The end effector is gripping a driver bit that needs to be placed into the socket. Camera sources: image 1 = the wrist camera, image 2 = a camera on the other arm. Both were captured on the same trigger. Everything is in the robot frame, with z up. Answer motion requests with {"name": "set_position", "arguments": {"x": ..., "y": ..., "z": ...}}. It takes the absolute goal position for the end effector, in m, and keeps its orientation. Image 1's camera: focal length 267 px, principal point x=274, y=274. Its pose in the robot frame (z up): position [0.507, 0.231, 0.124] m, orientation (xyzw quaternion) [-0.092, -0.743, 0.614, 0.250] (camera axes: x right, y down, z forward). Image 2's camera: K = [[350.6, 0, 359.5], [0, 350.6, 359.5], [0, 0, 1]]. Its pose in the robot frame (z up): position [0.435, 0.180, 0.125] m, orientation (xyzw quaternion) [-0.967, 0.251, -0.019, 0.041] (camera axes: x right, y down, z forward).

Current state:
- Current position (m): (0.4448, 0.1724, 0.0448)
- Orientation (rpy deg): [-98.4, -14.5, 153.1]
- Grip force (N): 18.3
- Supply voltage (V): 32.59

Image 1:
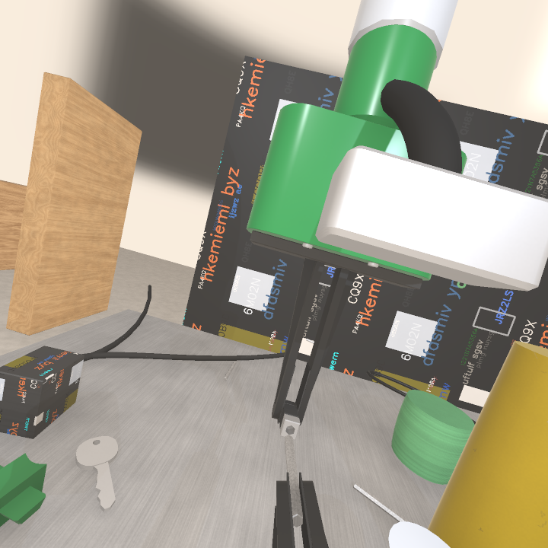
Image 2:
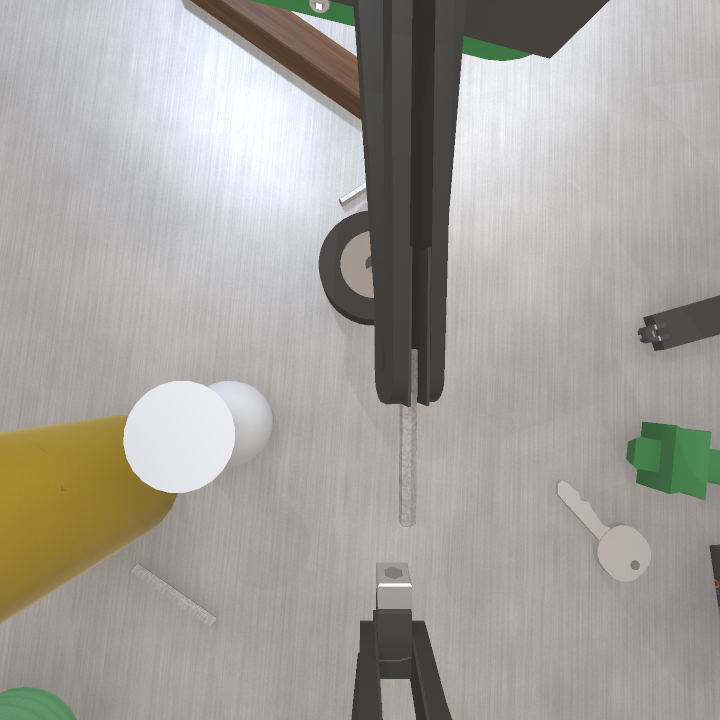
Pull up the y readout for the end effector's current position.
0.1724
